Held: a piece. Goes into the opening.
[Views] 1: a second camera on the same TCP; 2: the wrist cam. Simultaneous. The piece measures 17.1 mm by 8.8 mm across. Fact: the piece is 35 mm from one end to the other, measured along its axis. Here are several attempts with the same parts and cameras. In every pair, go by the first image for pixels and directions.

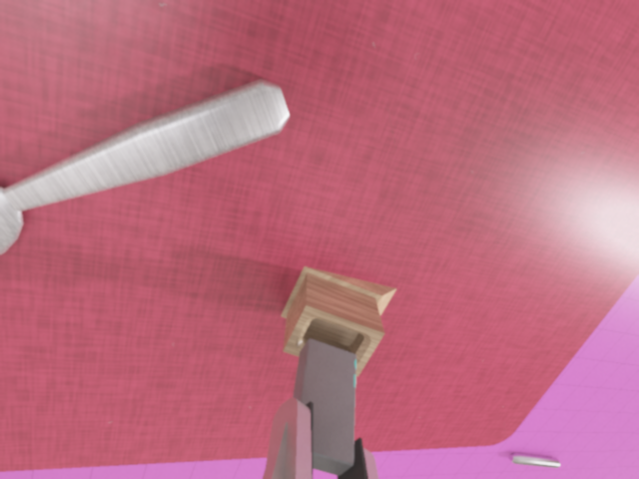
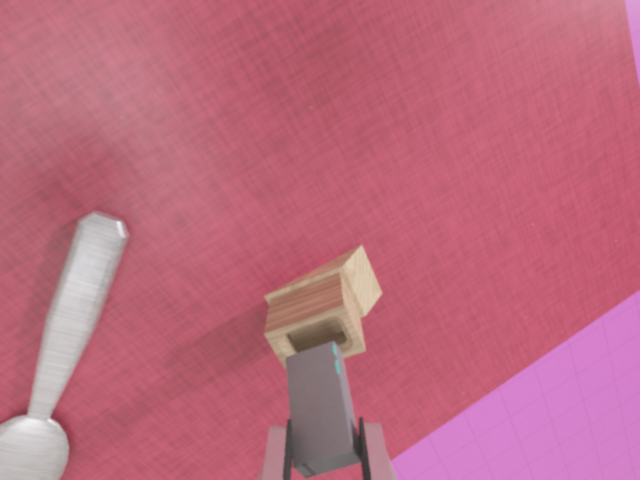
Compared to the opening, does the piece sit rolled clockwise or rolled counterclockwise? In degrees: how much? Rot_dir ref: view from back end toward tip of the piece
1° clockwise
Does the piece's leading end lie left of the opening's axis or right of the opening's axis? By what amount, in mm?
2.0 mm left
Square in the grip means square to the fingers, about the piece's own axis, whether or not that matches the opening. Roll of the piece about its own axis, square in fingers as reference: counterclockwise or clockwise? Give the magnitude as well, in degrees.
20° counterclockwise
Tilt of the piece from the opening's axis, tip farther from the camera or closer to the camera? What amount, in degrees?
14° closer
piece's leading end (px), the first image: (328, 352)
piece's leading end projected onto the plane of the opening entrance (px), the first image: (327, 345)
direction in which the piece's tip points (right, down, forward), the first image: [0.09, -0.64, 0.77]

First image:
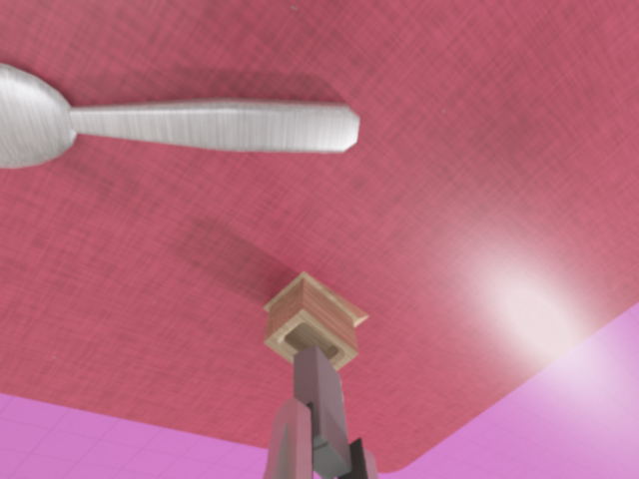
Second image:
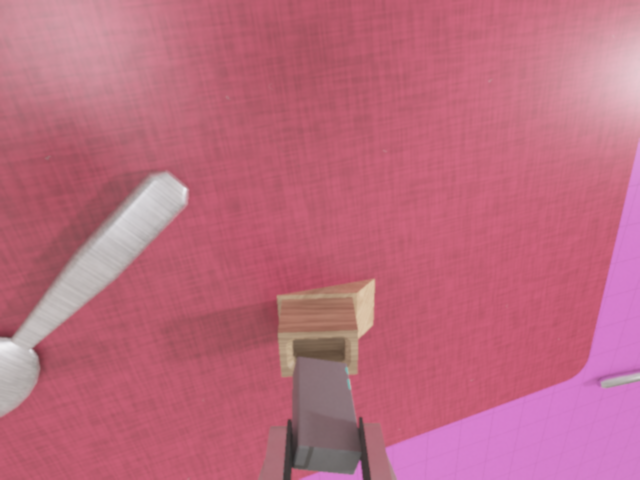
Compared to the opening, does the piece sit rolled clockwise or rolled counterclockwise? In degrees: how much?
15° clockwise
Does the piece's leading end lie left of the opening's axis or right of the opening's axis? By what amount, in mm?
1.9 mm right
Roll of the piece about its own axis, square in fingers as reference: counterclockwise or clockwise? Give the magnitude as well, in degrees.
15° clockwise
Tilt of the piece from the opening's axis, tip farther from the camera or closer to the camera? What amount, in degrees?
1° closer
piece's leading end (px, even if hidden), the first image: (317, 365)
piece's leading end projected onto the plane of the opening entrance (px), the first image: (316, 344)
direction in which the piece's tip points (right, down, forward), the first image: [-0.06, -0.45, 0.89]

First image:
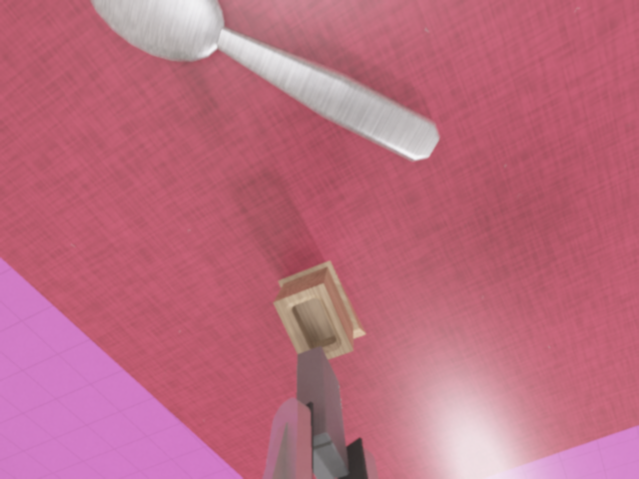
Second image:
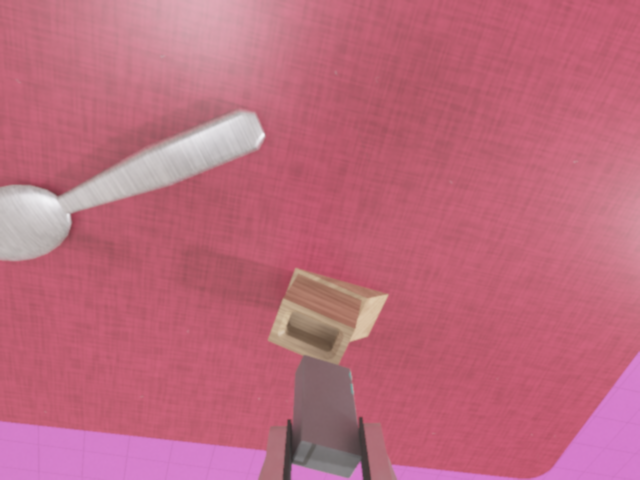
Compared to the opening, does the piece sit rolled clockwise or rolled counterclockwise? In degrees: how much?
2° clockwise
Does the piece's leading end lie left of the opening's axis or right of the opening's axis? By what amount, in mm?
4.5 mm right
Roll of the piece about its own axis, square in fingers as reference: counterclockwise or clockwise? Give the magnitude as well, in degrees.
23° clockwise
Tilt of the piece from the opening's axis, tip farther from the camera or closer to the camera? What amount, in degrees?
9° closer
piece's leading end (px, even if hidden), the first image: (318, 368)
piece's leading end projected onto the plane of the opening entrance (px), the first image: (321, 346)
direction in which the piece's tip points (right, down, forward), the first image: [-0.05, -0.42, 0.91]
